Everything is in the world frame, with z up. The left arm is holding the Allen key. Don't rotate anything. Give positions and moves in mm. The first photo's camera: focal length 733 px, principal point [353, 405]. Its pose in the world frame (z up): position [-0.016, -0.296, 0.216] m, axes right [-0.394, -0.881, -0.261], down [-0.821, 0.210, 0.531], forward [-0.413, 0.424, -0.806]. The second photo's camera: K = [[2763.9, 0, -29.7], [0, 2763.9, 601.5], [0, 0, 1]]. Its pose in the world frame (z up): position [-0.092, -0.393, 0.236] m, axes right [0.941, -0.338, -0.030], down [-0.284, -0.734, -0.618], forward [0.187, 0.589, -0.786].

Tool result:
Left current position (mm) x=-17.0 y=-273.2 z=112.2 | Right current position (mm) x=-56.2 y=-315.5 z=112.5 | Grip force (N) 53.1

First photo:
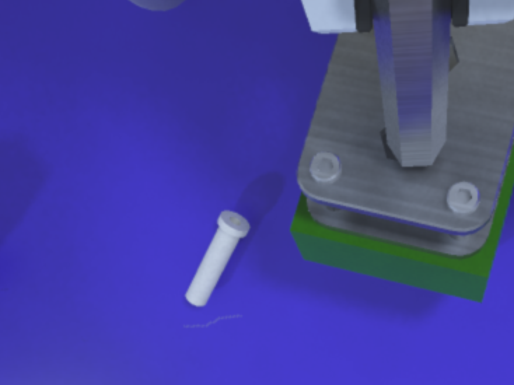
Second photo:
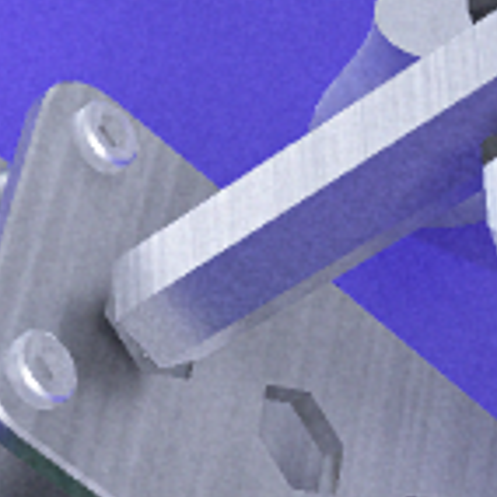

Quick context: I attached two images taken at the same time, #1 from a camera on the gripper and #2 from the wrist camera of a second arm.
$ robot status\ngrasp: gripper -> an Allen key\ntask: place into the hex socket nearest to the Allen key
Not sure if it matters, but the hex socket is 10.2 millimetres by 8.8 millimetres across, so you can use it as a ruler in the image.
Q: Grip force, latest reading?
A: 53.1 N

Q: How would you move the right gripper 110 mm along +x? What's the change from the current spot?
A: x=110.0 y=0.0 z=0.0

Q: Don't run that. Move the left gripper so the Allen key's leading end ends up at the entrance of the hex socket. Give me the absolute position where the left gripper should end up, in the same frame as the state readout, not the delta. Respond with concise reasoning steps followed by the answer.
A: Now at x=-17.0 y=-273.2 z=112.2
Move by x=1.0 y=2.0 z=-3.2
x: -17.0 + 1.0 = -16.0
y: -273.2 + 2.0 = -271.2
z: 112.2 - 3.2 = 109.0
Answer: x=-16.0 y=-271.2 z=109.0
